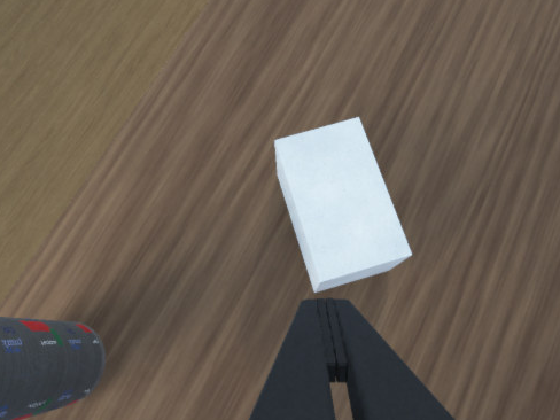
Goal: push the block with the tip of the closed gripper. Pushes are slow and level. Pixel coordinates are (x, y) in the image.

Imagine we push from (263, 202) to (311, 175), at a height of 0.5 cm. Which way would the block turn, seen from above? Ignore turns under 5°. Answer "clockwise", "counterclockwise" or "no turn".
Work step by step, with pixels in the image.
In the image, it goes mostly right.
The center of mass is at (335, 209). Projected to the push's height, it's at (332, 219).
The push's line passes above the center of mass.
Pushing right, above the center of mass, turns it clockwise.
Answer: clockwise
